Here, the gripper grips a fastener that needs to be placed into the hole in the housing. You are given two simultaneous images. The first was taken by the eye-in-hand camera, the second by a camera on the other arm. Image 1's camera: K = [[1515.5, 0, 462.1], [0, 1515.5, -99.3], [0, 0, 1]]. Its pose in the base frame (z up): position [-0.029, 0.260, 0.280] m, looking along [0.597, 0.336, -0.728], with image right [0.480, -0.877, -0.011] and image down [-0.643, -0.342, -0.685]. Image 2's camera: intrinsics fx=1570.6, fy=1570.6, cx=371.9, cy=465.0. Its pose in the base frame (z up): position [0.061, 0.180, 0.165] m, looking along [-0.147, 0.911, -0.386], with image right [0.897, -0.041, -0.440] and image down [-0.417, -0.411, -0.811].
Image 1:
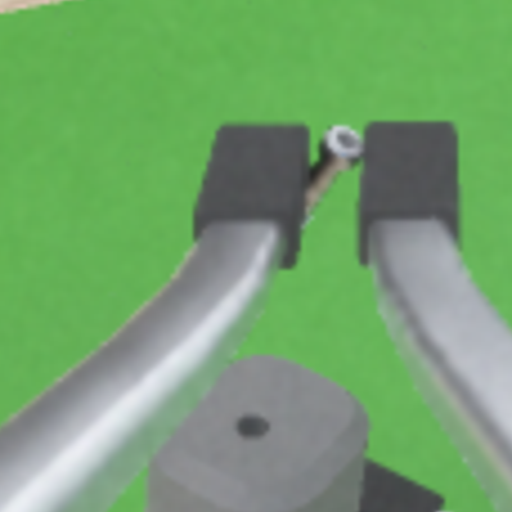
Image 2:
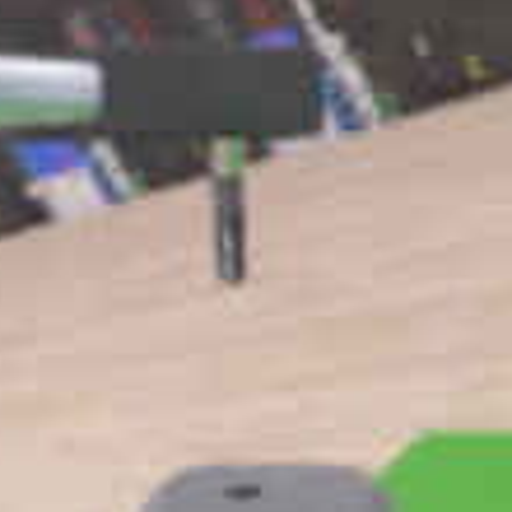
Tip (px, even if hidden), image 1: (254, 274)
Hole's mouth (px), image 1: (252, 426)
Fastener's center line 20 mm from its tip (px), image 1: (335, 156)
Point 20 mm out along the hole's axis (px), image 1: (266, 284)
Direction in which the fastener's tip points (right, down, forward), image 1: [-0.49, 0.74, 0.46]
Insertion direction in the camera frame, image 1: [-0.13, 0.92, 0.36]
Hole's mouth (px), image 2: (243, 492)
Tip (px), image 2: (231, 277)
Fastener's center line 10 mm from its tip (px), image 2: (228, 187)
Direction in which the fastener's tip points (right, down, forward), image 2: [-0.04, 0.72, 0.69]
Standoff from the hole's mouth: 21.1 mm
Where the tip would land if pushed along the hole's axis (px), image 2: (237, 487)
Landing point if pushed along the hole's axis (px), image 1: (239, 425)
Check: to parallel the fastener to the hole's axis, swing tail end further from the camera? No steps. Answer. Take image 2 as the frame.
Yes
